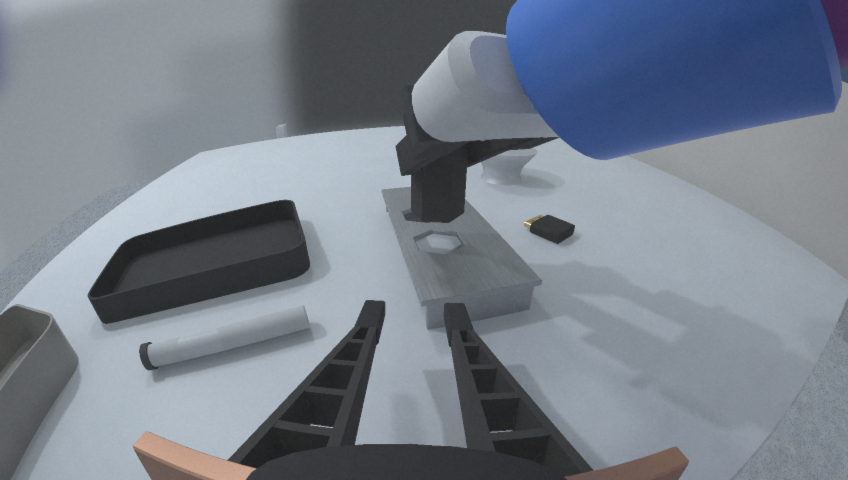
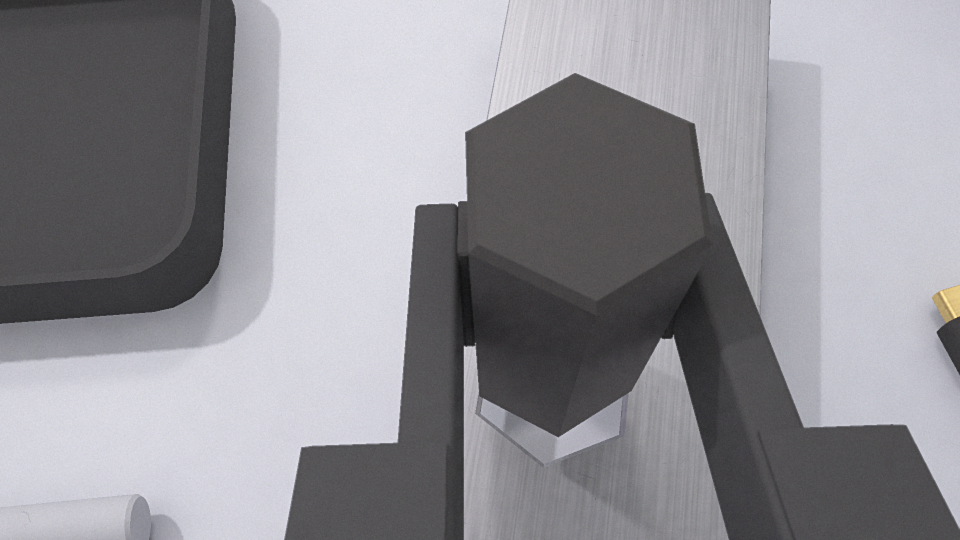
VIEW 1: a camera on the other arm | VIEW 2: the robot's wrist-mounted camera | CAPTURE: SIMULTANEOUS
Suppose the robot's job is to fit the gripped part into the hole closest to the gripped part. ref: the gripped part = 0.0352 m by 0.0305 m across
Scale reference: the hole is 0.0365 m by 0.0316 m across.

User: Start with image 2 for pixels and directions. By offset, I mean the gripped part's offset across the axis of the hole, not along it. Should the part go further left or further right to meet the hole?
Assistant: right
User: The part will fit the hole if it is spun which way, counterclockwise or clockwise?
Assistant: clockwise
